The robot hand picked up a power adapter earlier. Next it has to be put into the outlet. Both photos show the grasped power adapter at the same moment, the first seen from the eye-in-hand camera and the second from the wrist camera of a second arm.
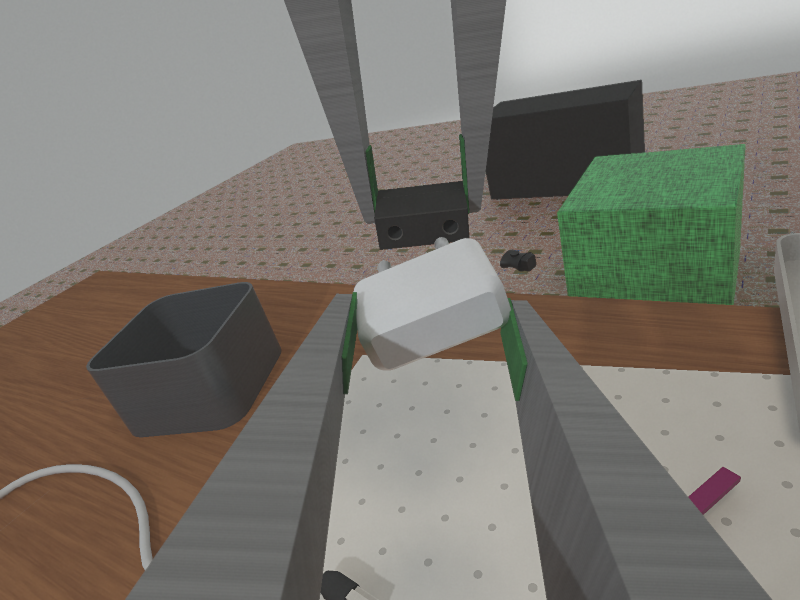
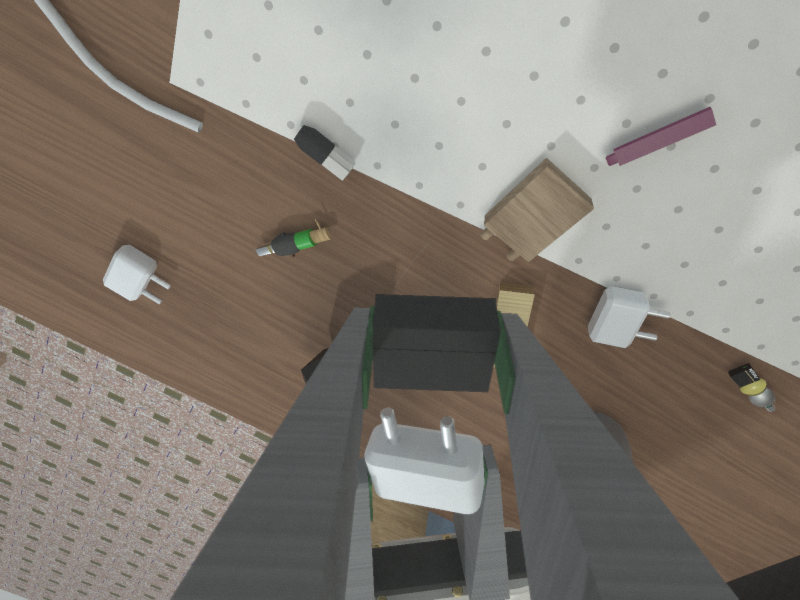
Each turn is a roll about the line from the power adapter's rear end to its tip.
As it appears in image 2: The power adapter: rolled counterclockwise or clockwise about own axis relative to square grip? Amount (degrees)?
23° clockwise

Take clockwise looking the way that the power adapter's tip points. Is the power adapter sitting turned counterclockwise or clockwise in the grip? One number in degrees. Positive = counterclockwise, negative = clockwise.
23

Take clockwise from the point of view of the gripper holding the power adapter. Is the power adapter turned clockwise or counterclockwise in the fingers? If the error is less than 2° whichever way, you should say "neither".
Counterclockwise
